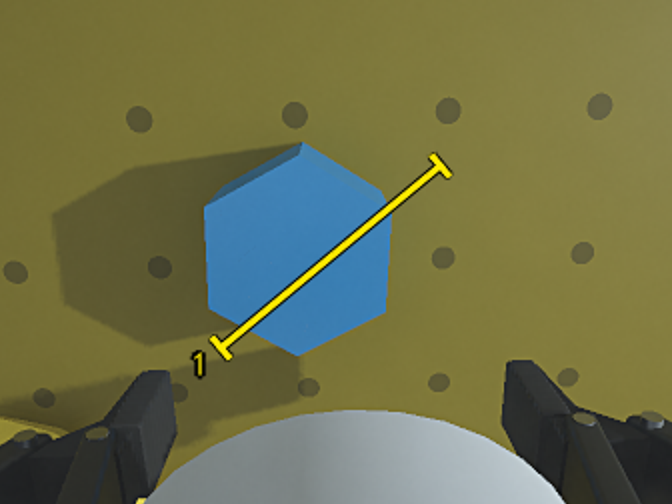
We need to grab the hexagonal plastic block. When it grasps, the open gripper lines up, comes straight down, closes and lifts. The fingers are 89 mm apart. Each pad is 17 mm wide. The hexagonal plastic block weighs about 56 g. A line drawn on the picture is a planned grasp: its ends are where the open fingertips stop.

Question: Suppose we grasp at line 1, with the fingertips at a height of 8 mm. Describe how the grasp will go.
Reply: It's held firmly, and lifts cleanly.
